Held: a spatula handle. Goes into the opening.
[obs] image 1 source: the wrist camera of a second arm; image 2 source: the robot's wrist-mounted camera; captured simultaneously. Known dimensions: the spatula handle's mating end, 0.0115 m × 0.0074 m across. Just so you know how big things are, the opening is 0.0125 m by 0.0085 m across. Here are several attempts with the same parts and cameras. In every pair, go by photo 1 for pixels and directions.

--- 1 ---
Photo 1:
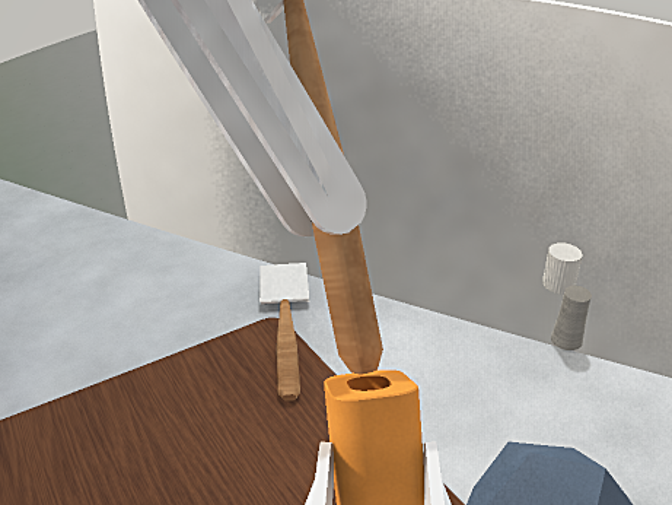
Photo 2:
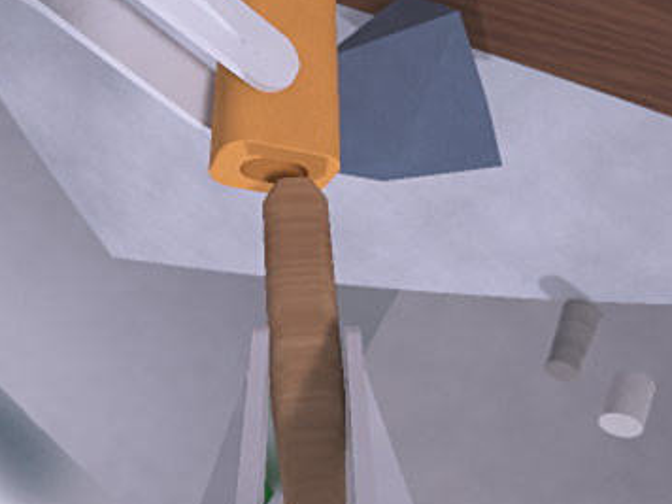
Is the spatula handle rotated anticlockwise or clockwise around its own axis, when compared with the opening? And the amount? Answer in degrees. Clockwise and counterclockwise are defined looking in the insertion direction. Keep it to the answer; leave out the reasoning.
21.2° anticlockwise

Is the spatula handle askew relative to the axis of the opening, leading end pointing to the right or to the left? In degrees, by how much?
6.5° right

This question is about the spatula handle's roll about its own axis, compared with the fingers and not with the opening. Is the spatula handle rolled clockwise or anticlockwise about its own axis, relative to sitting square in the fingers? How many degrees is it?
0.2° anticlockwise

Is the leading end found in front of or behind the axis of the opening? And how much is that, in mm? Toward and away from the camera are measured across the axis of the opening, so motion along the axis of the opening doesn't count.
3.6 mm behind

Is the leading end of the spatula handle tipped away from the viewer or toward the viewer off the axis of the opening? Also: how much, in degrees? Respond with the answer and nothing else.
0.4° toward
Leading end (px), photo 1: (364, 370)
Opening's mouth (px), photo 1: (368, 382)
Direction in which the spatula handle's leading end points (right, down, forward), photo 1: [0.19, 0.98, 0.03]

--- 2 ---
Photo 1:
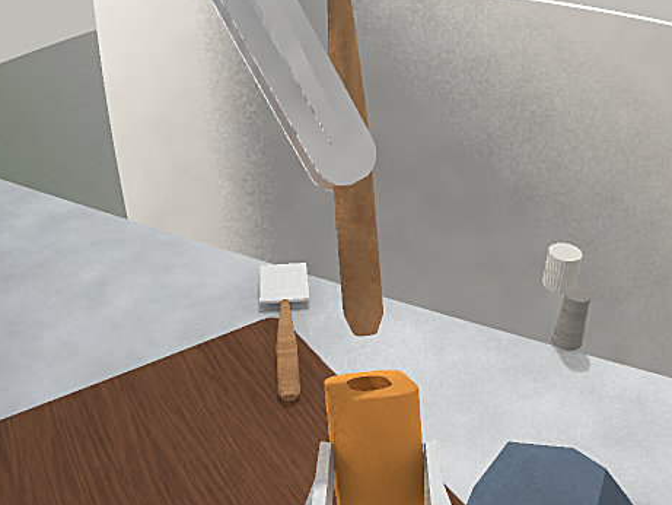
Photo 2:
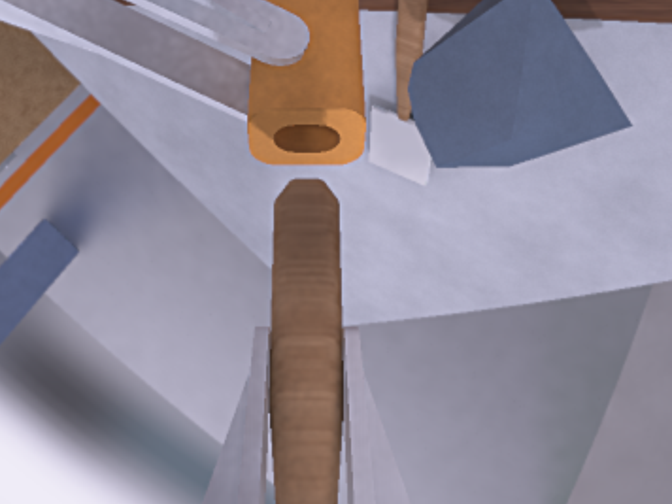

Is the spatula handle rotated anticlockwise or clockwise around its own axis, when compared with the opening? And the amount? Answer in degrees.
0.0°

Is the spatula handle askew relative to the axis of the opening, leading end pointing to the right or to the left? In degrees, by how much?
0.0°

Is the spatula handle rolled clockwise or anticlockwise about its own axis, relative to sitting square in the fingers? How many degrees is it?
0.0°

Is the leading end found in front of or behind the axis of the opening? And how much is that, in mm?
0.0 mm

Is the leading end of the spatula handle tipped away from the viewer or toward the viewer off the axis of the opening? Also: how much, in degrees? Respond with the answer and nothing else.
0.0°
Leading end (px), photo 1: (364, 333)
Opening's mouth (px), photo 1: (368, 382)
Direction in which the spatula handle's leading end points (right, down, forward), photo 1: [0.08, 1.00, 0.04]
